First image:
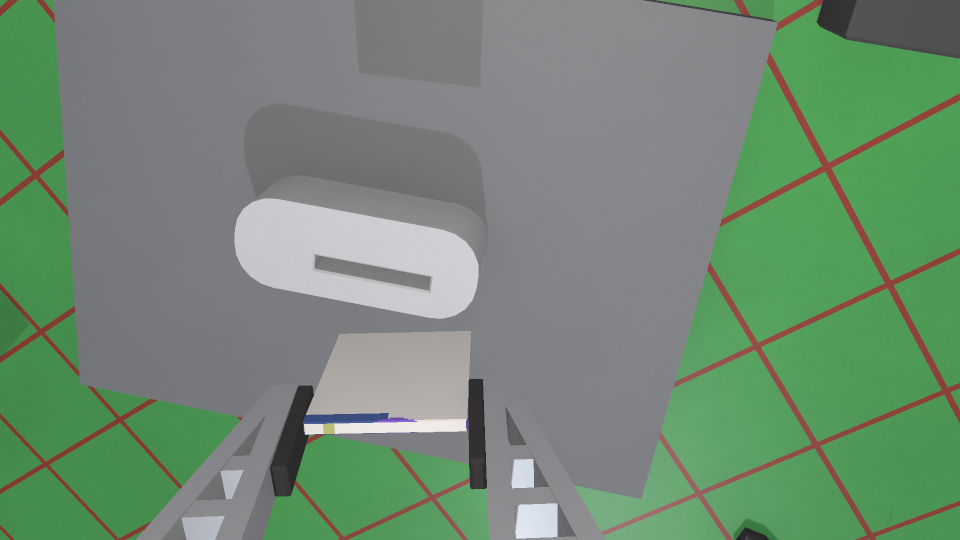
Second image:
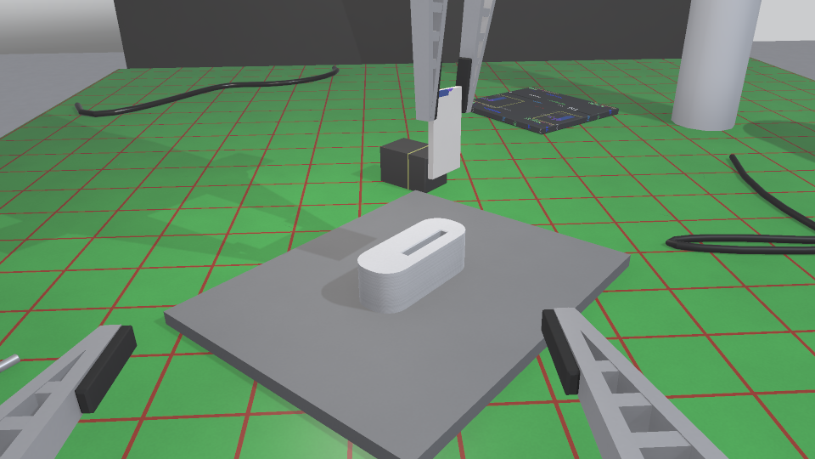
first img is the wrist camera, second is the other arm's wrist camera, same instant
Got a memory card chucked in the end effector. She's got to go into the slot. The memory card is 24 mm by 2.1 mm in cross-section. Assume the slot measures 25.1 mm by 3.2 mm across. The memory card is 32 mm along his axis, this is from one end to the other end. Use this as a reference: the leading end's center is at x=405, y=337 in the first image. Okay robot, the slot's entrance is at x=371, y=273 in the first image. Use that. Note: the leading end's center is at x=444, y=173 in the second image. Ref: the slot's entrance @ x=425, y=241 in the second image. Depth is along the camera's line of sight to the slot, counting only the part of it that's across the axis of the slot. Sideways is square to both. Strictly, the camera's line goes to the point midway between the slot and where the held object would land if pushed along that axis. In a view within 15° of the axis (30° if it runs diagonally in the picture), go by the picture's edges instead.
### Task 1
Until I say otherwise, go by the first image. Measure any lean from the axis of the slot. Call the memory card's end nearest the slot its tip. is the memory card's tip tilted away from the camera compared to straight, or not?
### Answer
yes
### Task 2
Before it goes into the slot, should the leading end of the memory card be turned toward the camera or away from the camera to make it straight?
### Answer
toward
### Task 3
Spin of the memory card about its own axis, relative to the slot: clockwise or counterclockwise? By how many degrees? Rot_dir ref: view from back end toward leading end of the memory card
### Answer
Counterclockwise, 10°
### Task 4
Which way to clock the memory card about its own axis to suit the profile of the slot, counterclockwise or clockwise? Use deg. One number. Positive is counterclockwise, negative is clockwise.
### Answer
-10
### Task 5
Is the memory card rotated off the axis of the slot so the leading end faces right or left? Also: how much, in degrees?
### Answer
Left, 4°
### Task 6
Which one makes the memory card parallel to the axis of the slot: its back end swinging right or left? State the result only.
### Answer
Left
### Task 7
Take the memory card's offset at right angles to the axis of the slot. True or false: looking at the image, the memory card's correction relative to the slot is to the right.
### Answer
False
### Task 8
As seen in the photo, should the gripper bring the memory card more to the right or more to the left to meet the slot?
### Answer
It should bring it more to the left.
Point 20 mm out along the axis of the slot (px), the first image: x=344, y=315
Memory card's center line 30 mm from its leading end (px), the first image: x=386, y=420
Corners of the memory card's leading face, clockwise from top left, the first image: x=339, y=333, x=471, y=330, x=471, y=340, x=340, y=343
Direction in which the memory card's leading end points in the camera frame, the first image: [0.01, -0.33, 0.94]
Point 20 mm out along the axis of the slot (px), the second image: x=425, y=194
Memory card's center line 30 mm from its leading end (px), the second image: x=445, y=94
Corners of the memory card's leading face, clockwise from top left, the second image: x=427, y=179, x=455, y=167, x=460, y=167, x=433, y=179
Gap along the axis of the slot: 24.5 mm
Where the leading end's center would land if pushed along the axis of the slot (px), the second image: x=443, y=230
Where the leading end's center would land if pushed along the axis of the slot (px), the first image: x=430, y=282
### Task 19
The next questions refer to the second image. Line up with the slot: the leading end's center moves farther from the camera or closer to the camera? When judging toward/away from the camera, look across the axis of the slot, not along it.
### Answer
Closer
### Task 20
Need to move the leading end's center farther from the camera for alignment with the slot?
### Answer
No
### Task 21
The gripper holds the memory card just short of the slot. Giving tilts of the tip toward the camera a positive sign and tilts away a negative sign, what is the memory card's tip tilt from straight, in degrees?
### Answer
+8°
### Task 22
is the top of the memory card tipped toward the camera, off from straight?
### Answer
no
